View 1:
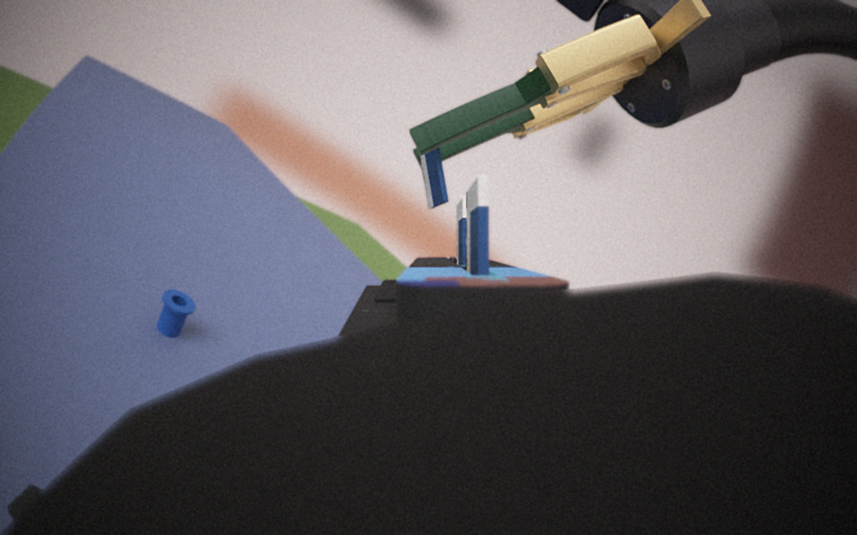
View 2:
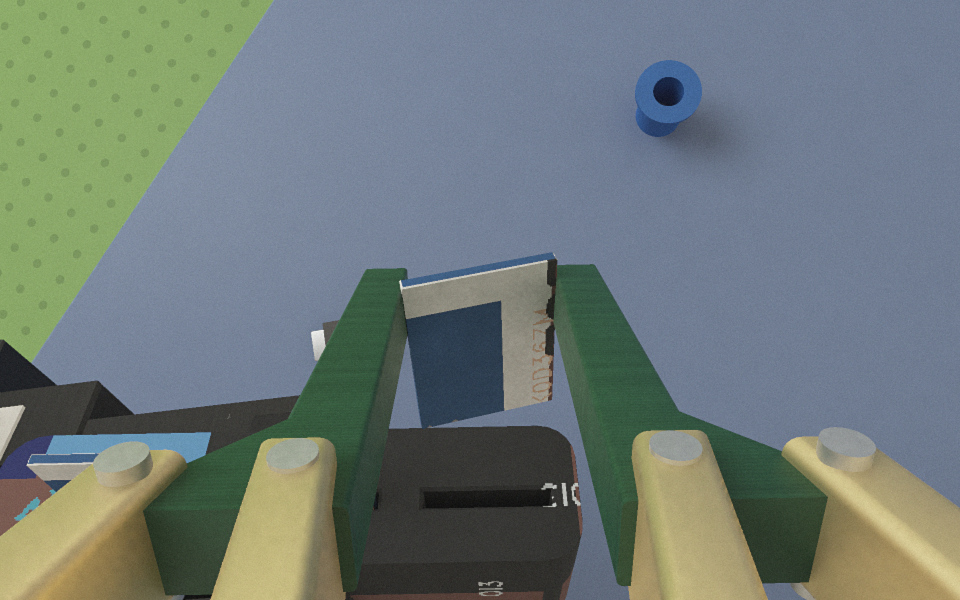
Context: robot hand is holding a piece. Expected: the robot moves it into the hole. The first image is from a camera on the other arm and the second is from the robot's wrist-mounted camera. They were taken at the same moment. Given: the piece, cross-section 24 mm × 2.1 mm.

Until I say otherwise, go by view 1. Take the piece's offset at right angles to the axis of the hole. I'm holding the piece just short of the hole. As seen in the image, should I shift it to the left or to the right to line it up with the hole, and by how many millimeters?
To the right, 6.8 mm
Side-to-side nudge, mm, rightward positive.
6.8 mm
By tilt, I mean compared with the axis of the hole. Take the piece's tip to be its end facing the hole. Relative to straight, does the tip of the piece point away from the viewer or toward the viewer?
away
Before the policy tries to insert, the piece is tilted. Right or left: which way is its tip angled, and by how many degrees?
Right, 10 degrees
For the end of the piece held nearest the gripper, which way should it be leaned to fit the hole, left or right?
right
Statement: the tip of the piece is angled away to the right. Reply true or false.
true
